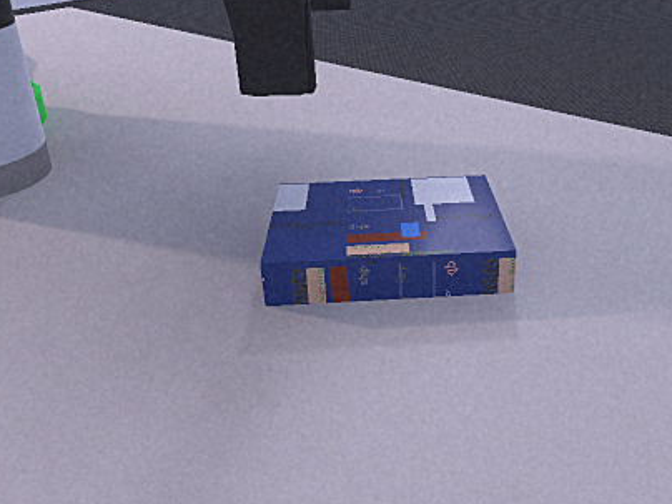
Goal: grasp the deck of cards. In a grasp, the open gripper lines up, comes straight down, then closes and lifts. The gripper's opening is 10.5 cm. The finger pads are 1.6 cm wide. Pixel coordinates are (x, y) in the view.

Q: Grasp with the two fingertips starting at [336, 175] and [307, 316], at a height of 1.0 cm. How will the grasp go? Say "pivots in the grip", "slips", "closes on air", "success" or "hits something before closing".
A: success
